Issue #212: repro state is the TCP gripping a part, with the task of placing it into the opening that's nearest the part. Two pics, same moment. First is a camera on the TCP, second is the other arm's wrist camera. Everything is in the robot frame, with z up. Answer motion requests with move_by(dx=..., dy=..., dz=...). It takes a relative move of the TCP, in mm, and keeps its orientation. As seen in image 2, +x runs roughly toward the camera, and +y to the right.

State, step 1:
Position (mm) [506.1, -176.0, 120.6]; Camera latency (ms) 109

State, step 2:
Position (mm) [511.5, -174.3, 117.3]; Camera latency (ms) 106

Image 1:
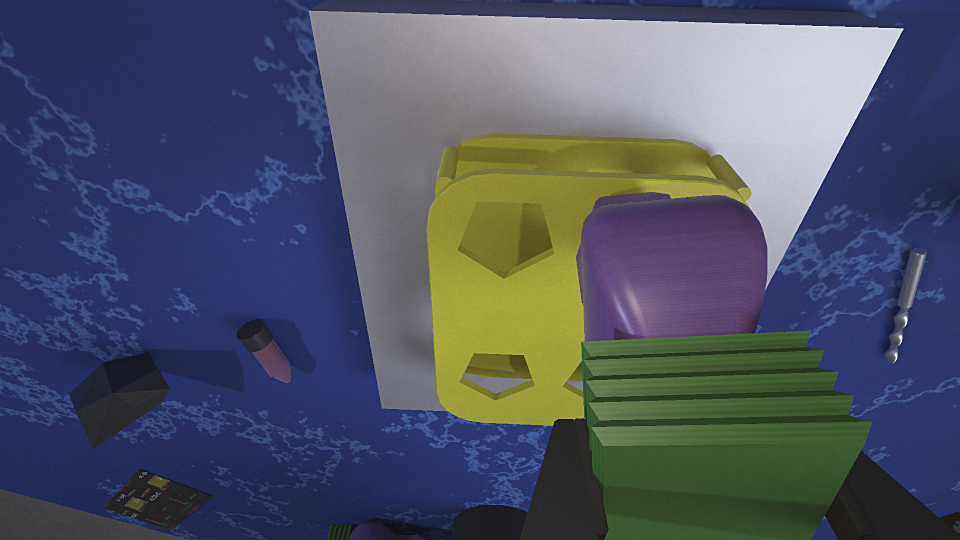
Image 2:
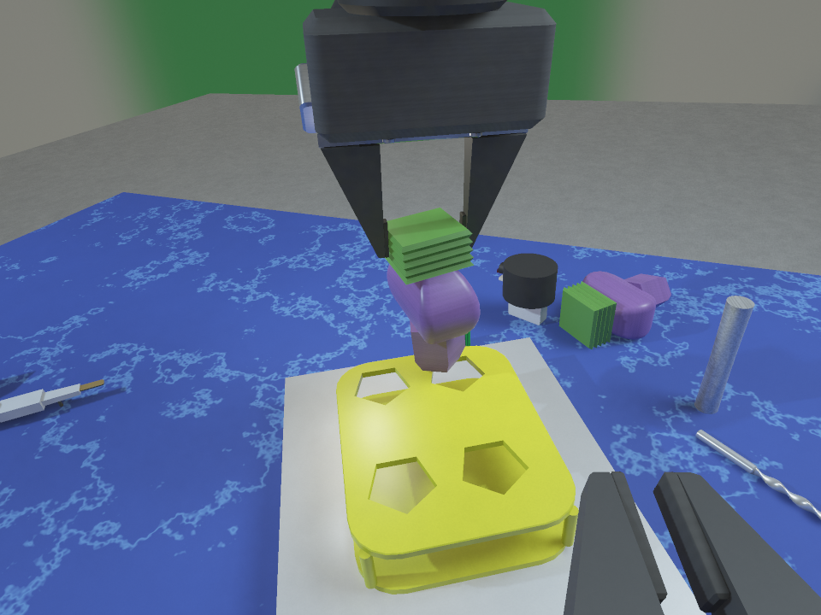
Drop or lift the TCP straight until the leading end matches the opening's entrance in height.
move_by(dx=0.0, dy=0.0, dz=-2.6)

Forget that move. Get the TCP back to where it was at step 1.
move_by(dx=-5.4, dy=-1.7, dz=3.3)
